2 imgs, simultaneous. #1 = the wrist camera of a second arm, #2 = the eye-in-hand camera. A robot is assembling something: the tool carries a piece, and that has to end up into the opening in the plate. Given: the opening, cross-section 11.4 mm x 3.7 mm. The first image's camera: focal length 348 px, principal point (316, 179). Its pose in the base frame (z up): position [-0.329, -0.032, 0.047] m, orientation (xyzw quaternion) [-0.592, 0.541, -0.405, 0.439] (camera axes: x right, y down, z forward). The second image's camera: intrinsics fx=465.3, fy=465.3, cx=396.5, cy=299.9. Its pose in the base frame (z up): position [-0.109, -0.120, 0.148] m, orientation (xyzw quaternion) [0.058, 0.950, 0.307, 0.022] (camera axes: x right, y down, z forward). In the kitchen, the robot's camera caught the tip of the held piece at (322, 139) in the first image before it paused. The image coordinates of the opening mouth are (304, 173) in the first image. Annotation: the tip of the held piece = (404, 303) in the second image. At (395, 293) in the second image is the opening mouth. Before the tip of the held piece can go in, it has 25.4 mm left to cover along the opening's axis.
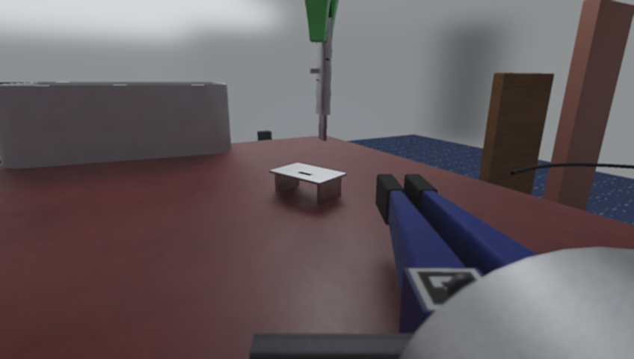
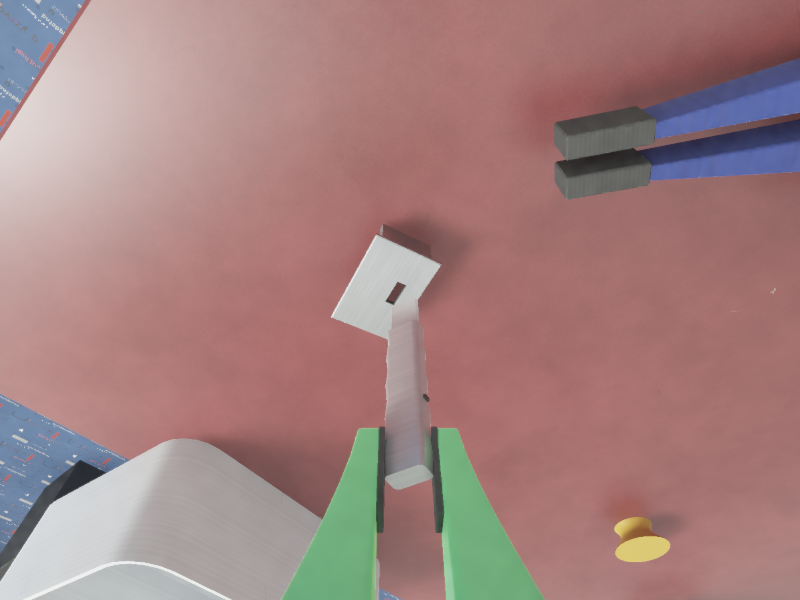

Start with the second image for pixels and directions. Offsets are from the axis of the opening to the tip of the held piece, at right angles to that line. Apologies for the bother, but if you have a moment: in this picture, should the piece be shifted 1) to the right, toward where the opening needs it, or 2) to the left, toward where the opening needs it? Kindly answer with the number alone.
2
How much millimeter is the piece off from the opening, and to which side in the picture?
3.7 mm to the right
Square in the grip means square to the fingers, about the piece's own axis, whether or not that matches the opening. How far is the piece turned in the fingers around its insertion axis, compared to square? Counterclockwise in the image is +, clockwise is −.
31°
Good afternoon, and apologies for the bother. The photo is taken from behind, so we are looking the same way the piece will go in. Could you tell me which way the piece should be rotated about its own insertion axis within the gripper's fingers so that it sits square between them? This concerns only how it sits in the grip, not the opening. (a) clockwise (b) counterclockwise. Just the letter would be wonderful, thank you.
a
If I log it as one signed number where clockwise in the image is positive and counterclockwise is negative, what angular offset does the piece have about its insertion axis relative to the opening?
32°
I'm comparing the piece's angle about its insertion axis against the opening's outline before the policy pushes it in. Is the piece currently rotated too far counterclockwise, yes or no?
No.
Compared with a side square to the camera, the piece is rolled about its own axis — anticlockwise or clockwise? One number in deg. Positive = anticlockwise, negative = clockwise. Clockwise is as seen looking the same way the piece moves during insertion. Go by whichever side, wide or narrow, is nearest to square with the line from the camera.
29
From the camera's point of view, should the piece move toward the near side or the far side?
Toward the far side.
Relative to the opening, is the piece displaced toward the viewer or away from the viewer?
Toward the viewer
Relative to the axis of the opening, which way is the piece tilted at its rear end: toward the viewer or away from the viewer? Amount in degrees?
1° toward
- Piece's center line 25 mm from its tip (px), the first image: (323, 101)
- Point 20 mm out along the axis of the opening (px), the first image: (304, 145)
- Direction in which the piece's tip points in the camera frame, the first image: [-0.01, 0.96, 0.29]
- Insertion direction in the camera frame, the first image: [0.00, 0.96, 0.29]
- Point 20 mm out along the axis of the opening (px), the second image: (395, 322)
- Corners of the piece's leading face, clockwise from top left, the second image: (392, 306), (414, 296), (417, 300), (395, 310)
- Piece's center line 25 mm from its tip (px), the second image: (405, 347)
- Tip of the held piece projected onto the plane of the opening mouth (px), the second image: (404, 268)
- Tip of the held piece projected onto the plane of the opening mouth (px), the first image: (322, 176)
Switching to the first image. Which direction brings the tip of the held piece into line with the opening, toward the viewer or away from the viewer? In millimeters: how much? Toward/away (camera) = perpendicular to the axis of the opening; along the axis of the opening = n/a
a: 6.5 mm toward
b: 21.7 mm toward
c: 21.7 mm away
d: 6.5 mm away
d
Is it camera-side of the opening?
Yes.
